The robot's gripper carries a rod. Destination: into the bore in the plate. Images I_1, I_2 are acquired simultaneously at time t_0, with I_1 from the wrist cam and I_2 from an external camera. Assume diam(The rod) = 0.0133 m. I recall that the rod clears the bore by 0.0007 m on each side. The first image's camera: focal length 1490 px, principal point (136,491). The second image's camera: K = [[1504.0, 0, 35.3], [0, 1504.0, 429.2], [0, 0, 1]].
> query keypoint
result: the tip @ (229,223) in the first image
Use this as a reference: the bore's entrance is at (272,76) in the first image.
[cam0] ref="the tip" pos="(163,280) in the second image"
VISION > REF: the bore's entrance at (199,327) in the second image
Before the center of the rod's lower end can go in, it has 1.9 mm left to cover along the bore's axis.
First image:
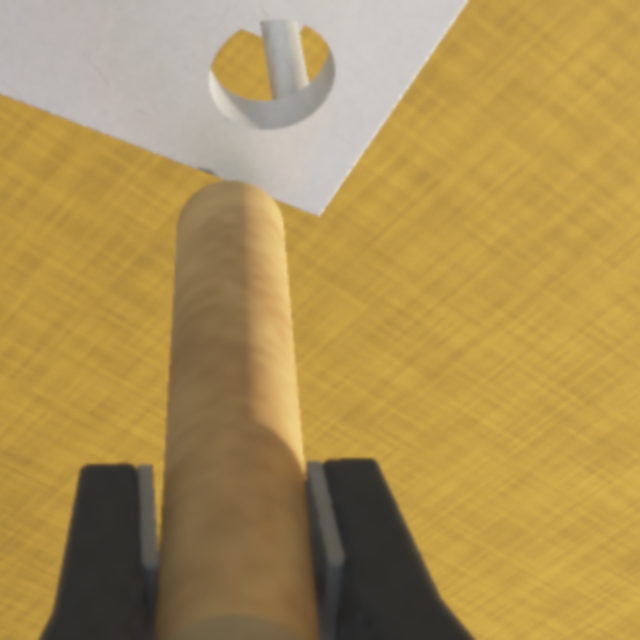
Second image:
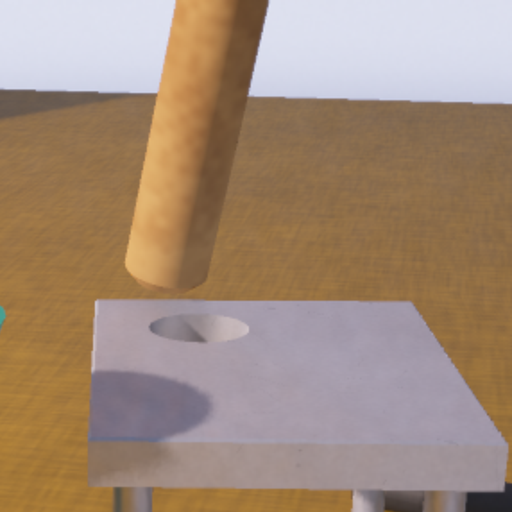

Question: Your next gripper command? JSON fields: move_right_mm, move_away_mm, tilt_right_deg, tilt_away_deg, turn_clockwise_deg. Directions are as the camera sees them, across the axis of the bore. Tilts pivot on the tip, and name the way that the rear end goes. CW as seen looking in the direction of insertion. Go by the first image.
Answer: {"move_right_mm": 7.4, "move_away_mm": -18.8, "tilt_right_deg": 2, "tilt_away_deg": 14, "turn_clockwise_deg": 0}
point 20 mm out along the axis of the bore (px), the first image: (288,179)
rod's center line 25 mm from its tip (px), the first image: (231,317)
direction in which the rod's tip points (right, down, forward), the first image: [0.05, -0.56, 0.82]
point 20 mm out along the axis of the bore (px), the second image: (203,193)
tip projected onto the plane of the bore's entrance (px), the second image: (163,292)
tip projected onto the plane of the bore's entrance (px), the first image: (228,214)
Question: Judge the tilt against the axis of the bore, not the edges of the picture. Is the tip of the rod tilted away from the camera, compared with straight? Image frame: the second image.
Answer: Yes
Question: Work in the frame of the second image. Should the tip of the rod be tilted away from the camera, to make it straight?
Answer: No
